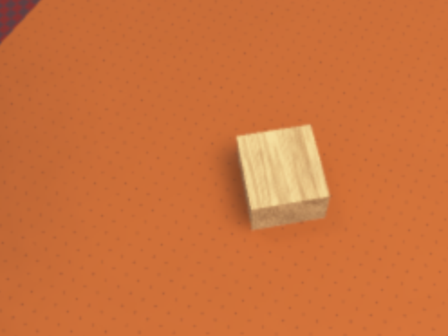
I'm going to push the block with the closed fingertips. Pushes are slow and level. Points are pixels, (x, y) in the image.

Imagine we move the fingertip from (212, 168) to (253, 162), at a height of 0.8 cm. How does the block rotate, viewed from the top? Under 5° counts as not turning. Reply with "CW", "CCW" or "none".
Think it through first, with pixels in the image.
In the image, it goes mostly right.
The center of mass is at (281, 177). Projected to the push's height, it's at (281, 182).
The push's line passes above the center of mass.
Pushing right, above the center of mass, turns it clockwise.
Answer: CW
